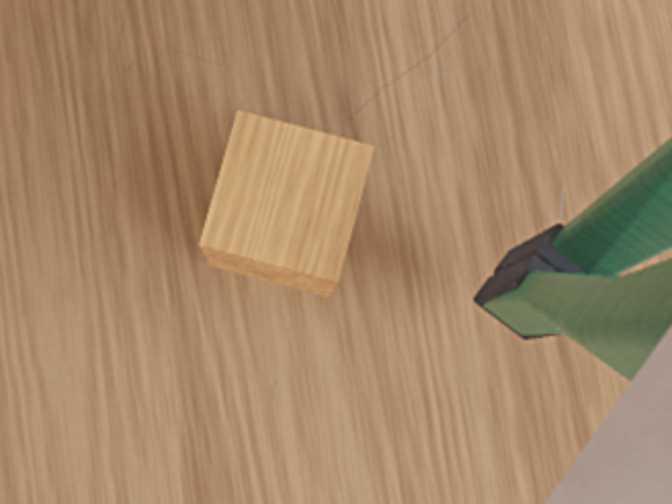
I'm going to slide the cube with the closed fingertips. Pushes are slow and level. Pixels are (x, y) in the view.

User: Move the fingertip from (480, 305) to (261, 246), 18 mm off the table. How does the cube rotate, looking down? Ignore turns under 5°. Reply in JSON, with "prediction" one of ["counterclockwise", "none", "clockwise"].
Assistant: {"prediction": "clockwise"}

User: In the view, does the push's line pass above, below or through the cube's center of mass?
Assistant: Below it

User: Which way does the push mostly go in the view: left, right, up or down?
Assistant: left
